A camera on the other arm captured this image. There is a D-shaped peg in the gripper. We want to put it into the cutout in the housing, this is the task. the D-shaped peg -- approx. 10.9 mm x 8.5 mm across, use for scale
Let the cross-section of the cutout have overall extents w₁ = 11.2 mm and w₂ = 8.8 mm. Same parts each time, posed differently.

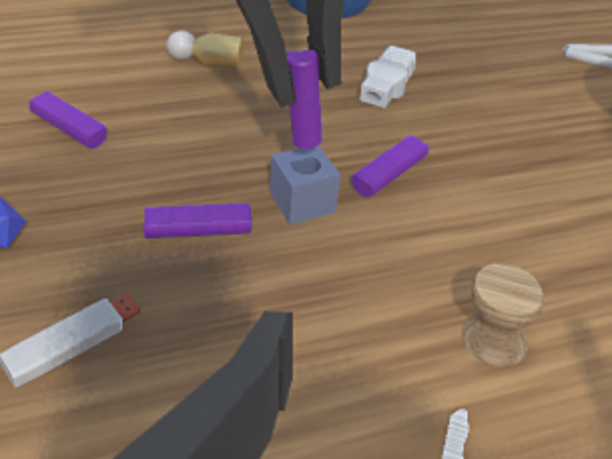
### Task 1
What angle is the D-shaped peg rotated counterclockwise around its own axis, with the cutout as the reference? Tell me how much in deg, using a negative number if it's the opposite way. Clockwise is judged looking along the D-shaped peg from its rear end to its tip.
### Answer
-22

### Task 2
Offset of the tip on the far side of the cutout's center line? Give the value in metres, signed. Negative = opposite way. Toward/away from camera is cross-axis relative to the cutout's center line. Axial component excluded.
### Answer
0.0000

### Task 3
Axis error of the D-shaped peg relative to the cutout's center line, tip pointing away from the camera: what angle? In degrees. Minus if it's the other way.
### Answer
+3

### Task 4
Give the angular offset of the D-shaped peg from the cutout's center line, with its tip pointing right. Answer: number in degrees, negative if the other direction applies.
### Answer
+7

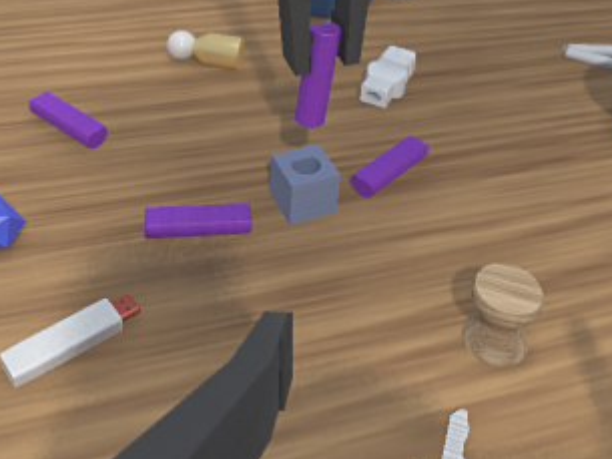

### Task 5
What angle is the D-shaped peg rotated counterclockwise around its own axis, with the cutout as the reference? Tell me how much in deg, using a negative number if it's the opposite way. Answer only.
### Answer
-3

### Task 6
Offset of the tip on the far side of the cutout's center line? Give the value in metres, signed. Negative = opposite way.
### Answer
-0.0001

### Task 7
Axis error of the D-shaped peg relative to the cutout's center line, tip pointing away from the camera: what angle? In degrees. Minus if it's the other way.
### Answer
-2

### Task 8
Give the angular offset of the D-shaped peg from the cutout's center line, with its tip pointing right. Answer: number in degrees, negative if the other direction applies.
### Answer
-4

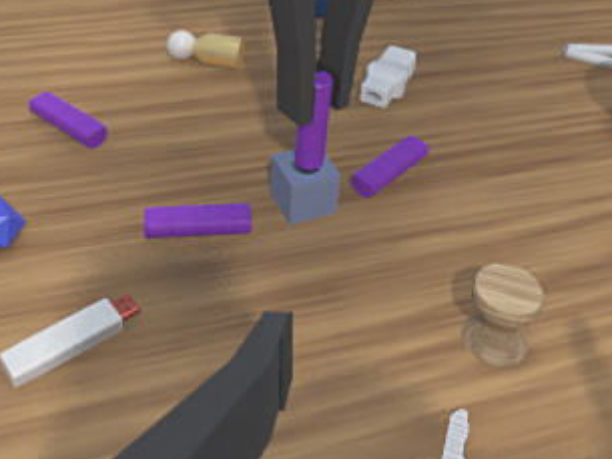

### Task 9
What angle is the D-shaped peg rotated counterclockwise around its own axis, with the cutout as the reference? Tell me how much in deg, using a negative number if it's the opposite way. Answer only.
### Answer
+4

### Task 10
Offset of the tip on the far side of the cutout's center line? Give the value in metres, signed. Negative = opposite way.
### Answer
+0.0014

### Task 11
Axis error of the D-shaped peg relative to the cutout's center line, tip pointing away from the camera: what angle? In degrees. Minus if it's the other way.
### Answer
0

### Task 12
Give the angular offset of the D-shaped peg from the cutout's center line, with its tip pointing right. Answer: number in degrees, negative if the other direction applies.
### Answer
0

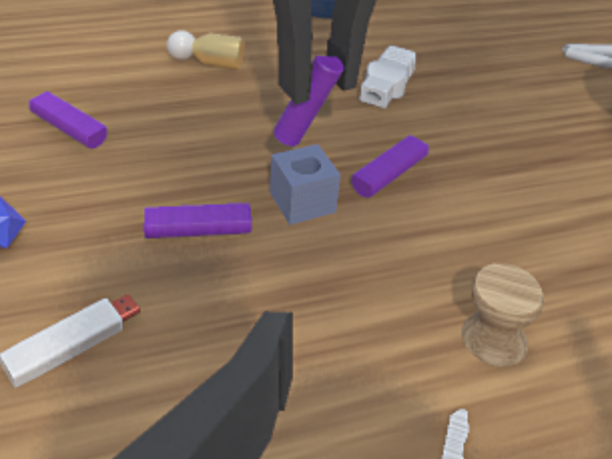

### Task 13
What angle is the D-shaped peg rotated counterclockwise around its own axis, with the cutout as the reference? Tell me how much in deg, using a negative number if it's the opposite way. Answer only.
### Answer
0

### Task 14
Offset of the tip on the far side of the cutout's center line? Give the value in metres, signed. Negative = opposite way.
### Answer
+0.0064

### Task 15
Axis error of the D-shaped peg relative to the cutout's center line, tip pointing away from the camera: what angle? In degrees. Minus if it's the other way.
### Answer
+2

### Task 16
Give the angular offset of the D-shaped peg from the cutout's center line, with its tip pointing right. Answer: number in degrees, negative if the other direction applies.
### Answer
-21

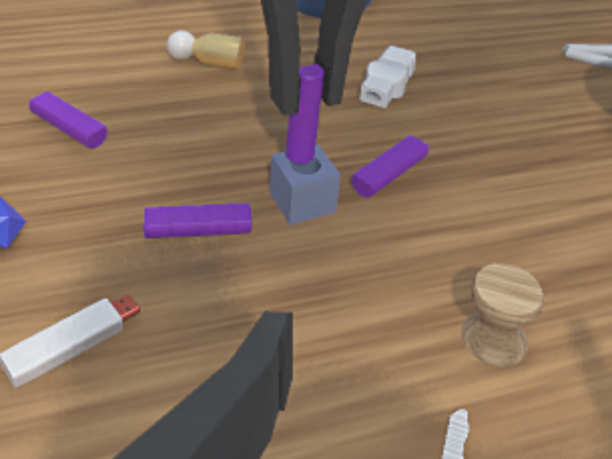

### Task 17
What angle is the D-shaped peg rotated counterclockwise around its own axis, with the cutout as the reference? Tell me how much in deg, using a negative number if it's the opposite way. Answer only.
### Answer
+4

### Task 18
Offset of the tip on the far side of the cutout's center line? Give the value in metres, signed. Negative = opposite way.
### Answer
+0.0044

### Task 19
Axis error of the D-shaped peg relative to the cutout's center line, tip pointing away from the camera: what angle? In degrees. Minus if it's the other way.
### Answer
-2

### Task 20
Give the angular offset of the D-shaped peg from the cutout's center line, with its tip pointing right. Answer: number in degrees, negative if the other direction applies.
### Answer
-1

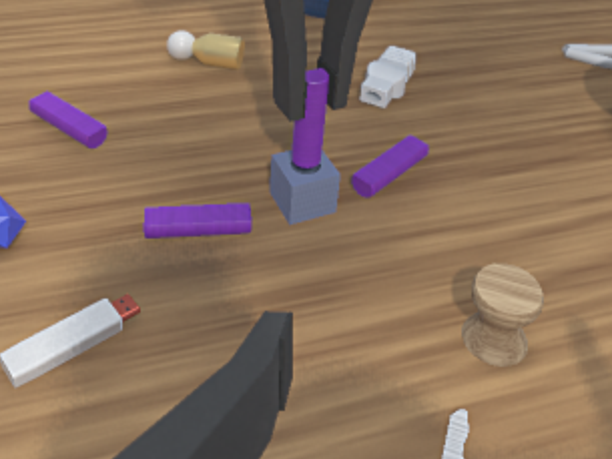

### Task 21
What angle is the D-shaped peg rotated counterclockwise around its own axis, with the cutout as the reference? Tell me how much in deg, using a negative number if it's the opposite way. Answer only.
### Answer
0

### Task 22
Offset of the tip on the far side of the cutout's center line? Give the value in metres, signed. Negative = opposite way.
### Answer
+0.0001

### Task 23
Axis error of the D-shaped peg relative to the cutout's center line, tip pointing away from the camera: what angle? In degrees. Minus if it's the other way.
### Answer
0

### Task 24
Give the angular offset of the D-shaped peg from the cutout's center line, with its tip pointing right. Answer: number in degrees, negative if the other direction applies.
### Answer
0

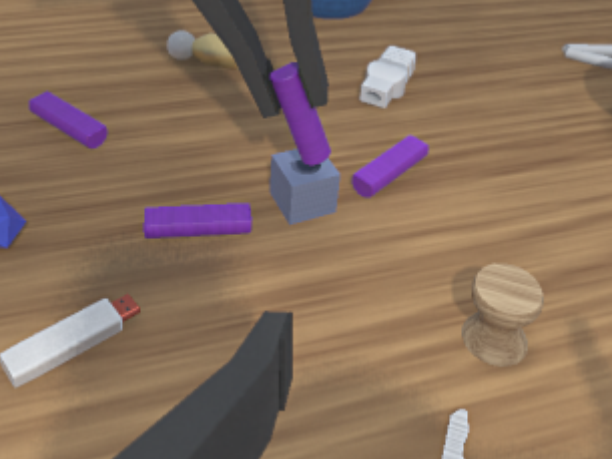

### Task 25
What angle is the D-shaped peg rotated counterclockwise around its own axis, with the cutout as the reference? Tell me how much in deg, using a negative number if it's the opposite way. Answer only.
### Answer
+1

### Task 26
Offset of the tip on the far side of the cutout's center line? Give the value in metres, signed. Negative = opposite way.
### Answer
-0.0073

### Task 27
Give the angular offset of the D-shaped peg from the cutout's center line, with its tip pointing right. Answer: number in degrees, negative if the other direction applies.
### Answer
+20

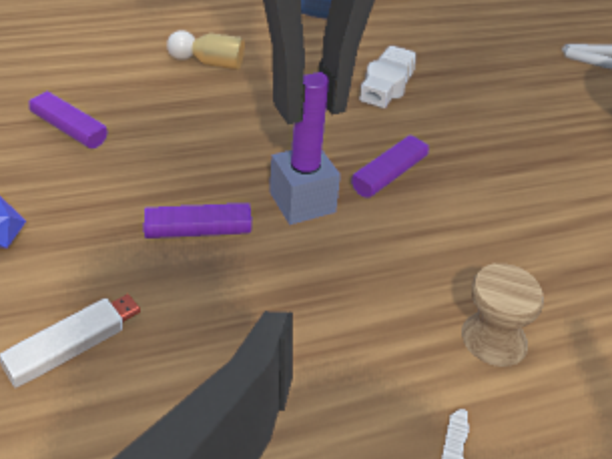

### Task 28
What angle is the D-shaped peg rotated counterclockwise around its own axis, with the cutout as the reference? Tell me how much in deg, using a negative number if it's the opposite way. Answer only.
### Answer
0

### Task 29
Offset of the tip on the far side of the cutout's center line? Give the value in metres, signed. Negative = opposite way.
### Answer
0.0000

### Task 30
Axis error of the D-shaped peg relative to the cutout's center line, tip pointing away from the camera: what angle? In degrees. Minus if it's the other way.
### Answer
0

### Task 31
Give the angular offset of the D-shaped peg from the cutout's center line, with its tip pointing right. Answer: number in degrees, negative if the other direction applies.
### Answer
0
